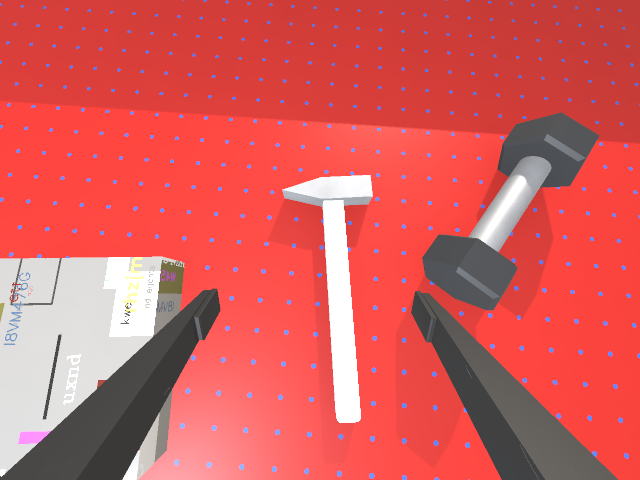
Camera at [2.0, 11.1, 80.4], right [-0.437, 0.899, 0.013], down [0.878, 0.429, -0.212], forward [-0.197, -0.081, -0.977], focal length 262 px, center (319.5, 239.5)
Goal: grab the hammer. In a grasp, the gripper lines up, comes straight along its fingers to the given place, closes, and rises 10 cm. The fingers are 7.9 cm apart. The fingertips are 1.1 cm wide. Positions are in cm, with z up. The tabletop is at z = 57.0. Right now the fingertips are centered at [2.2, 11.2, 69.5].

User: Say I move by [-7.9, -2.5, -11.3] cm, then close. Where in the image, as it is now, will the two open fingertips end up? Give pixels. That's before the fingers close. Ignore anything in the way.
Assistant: [286, 204] and [373, 206]

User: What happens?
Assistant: It's held firmly, and lifts cleanly.

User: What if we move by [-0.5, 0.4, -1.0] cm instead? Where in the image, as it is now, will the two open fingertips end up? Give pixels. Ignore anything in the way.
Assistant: [240, 292] and [417, 294]
